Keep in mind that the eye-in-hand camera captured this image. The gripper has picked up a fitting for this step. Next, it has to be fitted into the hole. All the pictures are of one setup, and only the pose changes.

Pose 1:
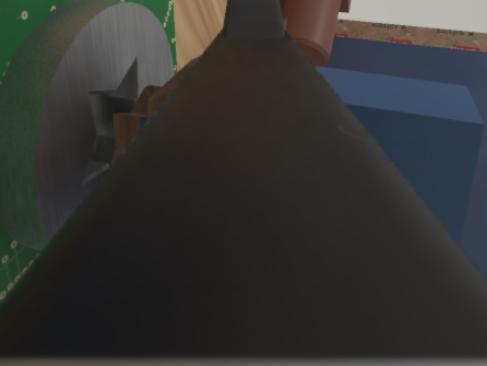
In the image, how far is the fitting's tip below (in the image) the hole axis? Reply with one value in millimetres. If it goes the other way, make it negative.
+3.3

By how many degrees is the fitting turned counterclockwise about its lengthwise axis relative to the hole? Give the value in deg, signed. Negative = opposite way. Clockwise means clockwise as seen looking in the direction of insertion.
-5
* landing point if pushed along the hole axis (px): (113, 140)
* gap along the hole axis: 4.1 mm

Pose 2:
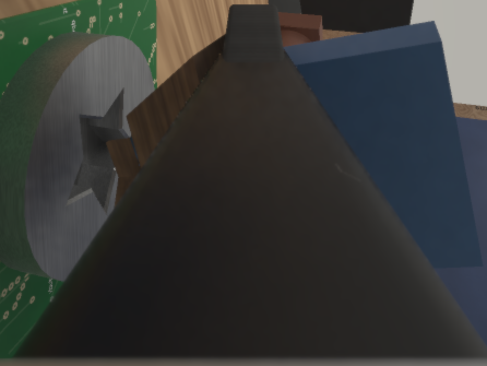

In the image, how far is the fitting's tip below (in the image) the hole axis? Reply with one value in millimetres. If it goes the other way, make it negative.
+3.1

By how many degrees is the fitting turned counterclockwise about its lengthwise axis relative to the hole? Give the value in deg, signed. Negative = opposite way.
+1
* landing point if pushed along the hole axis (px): (92, 164)
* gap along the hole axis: 11.2 mm

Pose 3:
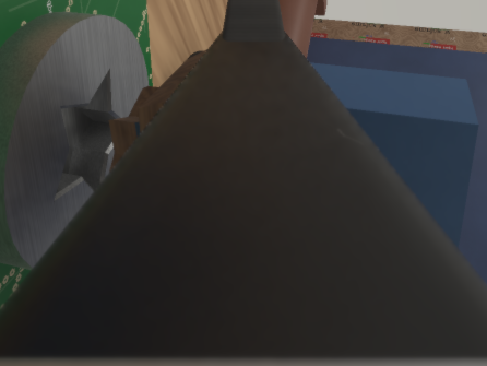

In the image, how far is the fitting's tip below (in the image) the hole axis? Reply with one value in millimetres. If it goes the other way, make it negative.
0.0

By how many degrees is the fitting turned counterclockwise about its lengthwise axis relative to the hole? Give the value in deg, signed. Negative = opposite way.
0
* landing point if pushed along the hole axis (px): (93, 138)
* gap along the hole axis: 9.4 mm

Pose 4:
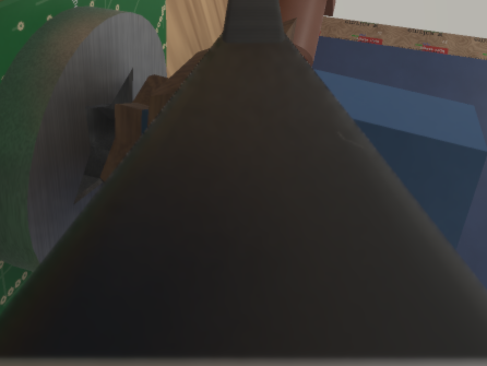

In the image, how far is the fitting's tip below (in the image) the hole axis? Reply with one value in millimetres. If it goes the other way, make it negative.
-2.6

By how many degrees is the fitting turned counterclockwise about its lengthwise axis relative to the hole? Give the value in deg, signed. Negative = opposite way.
-2
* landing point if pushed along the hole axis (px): (119, 129)
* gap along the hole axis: 2.8 mm
